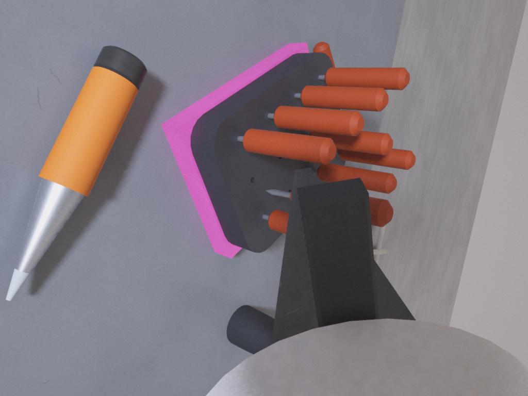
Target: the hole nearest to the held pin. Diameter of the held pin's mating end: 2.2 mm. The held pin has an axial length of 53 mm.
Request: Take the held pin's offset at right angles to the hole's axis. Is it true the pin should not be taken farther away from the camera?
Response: No
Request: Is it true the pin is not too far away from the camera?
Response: Yes
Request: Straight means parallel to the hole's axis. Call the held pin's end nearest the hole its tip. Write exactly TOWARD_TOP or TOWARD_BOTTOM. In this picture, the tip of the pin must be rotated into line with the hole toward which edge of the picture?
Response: TOWARD_TOP
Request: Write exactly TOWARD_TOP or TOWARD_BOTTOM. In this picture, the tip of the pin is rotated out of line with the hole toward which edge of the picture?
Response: TOWARD_BOTTOM
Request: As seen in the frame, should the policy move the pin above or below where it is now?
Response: Above
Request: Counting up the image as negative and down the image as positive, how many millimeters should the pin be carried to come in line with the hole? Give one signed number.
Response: -3.0 mm
